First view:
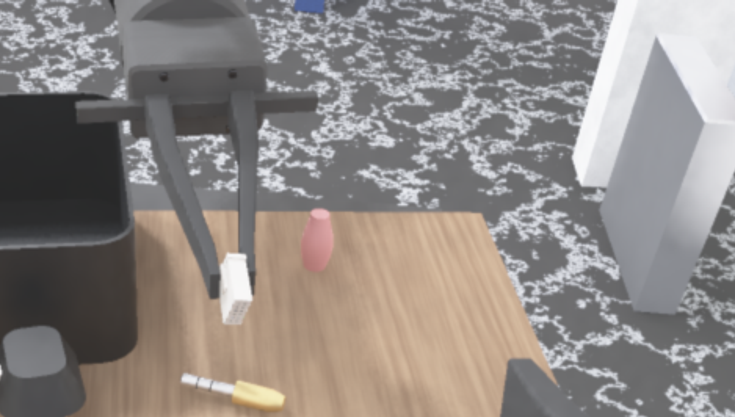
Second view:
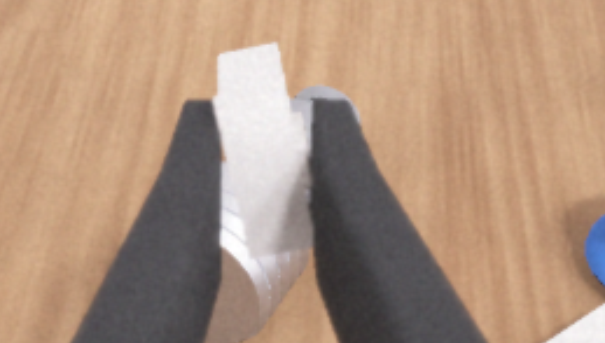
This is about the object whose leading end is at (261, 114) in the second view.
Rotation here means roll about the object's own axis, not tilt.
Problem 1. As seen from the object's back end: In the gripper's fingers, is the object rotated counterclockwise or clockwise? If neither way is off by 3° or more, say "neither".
counterclockwise

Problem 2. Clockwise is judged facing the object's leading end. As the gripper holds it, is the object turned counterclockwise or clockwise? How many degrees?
clockwise, 12°

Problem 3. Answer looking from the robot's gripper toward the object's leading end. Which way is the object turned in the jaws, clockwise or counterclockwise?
counterclockwise

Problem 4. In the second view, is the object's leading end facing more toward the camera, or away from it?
away
